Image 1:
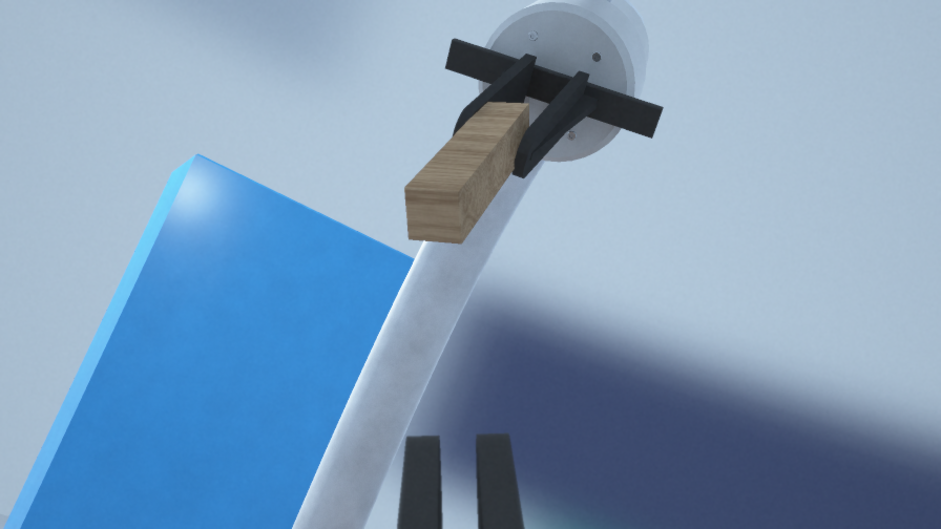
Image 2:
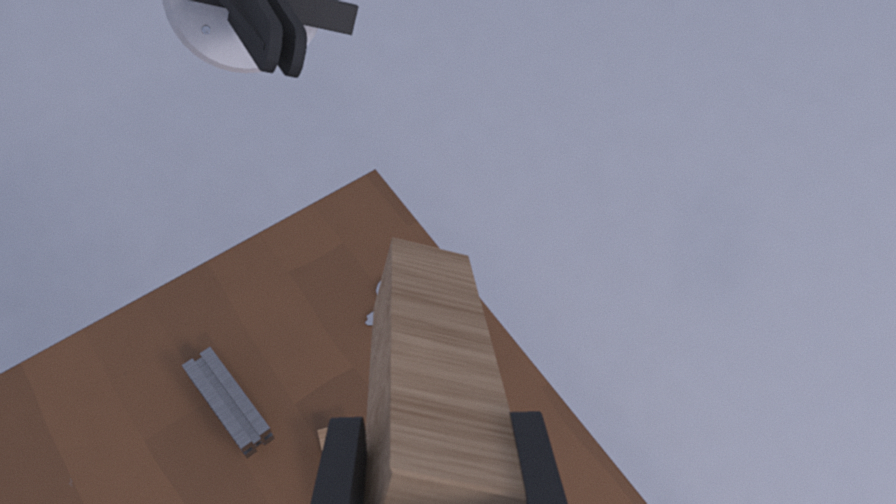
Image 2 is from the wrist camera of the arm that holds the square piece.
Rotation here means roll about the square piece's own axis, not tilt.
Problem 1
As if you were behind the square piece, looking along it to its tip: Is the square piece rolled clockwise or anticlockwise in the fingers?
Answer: Clockwise
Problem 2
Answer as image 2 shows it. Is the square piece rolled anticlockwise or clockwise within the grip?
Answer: Clockwise
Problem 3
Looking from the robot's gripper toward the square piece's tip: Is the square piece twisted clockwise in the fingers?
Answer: Yes
